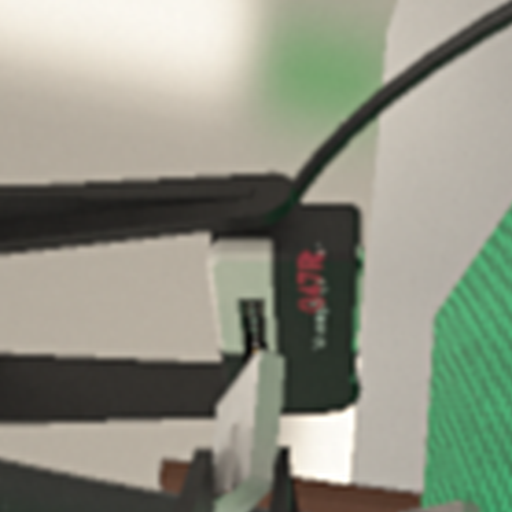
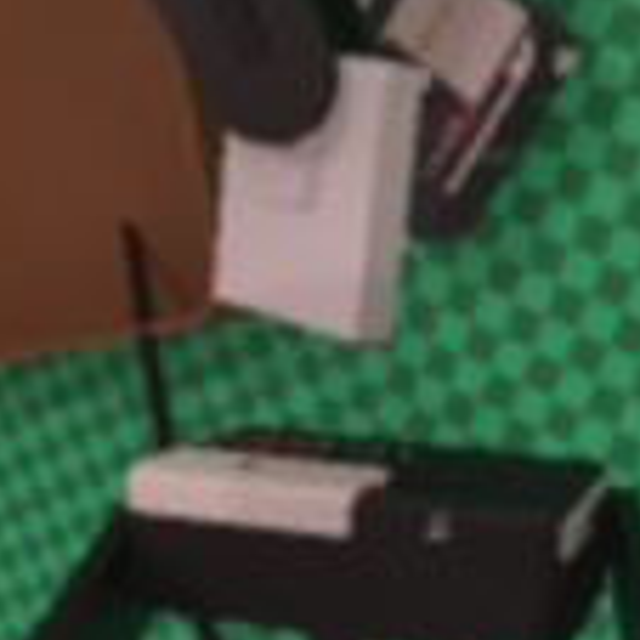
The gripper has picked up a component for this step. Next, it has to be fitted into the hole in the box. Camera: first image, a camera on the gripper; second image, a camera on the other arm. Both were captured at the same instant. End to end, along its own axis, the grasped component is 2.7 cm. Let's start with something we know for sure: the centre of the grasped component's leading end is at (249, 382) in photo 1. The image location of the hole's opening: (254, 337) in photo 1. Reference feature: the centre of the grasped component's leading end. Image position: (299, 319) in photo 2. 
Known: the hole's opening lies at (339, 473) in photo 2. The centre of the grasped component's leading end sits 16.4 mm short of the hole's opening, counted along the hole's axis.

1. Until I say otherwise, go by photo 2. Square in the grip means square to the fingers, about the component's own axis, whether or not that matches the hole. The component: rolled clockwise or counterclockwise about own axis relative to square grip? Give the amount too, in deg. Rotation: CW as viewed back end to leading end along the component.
Clockwise, 26°
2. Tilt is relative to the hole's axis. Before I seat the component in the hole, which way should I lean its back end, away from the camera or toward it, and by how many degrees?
Away from the camera, by 4 degrees.
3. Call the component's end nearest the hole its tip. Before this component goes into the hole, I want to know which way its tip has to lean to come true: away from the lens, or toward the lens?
Toward the lens
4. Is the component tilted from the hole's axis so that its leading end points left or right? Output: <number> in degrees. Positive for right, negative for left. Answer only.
-5
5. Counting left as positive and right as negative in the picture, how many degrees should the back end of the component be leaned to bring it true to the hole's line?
5°
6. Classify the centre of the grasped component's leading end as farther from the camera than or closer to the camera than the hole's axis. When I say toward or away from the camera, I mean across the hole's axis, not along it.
Farther
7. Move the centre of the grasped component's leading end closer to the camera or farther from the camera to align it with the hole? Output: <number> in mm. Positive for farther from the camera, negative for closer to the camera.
-2.0
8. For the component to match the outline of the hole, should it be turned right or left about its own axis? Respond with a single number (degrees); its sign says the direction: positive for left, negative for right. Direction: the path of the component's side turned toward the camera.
-26
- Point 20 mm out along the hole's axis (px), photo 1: (249, 412)
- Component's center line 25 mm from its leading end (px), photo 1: (239, 495)
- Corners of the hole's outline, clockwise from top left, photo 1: (236, 297), (264, 297), (270, 373), (245, 373)
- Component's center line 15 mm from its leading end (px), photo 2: (313, 175)
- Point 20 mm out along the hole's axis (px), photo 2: (343, 288)
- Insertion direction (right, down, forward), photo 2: [-0.05, 0.96, 0.26]
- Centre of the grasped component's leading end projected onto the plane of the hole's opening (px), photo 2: (297, 469)
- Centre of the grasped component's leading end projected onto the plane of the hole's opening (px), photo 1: (253, 321)
